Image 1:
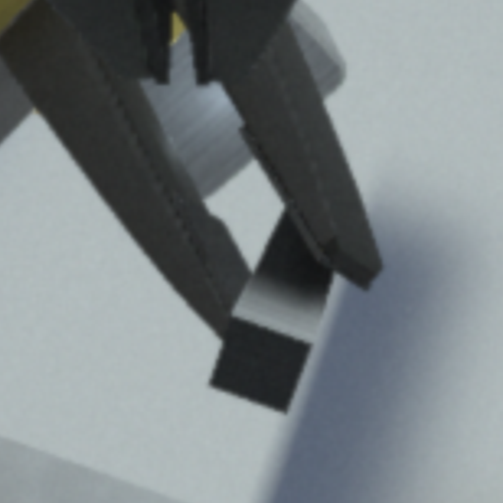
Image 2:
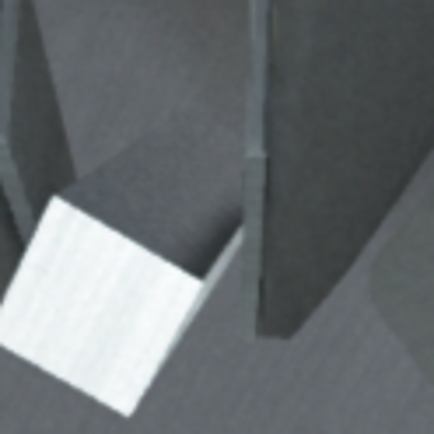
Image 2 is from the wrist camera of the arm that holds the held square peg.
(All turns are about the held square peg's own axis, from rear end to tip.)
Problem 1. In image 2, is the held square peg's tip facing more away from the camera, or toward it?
away

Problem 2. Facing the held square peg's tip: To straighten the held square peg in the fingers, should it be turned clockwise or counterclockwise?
clockwise

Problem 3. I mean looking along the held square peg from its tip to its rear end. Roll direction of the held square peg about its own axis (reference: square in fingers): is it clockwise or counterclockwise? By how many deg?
counterclockwise, 27°
